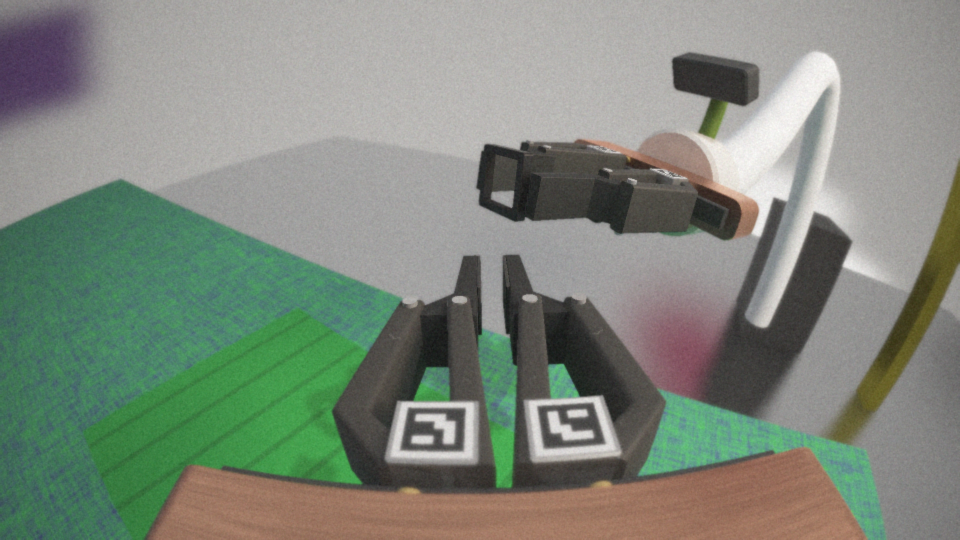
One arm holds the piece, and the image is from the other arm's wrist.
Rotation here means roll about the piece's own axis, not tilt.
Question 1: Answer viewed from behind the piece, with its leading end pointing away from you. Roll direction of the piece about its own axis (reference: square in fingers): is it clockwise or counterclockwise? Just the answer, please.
Clockwise

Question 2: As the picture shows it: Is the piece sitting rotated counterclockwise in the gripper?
Yes
